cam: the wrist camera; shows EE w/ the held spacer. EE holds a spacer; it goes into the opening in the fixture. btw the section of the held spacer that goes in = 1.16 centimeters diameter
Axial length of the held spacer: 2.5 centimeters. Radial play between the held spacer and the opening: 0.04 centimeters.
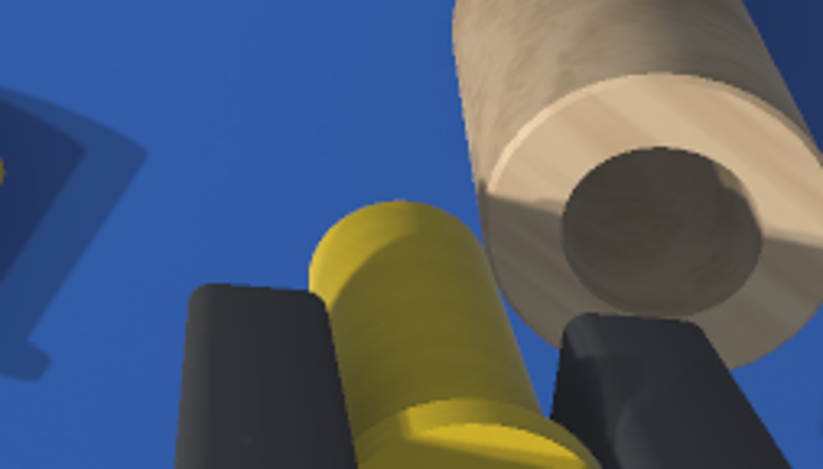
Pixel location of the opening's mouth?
(660, 233)

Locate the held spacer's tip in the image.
(399, 280)

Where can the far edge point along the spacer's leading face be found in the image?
(414, 356)

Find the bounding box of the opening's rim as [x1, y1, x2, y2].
[560, 147, 763, 318]

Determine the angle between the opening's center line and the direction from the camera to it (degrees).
31.8°

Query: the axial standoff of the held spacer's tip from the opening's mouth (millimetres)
3 mm

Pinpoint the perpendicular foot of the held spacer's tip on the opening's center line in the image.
(669, 259)

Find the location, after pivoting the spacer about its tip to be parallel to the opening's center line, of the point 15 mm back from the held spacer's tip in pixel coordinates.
(409, 427)

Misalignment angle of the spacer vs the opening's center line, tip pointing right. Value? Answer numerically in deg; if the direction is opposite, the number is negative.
-6.2

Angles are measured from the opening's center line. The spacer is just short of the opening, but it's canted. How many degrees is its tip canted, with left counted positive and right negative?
+6.2°

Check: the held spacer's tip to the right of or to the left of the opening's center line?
Left

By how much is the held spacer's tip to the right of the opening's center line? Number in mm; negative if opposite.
-17

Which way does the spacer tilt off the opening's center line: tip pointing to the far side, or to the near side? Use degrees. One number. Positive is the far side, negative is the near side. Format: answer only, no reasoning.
-2.1

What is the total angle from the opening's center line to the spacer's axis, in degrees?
6.6°
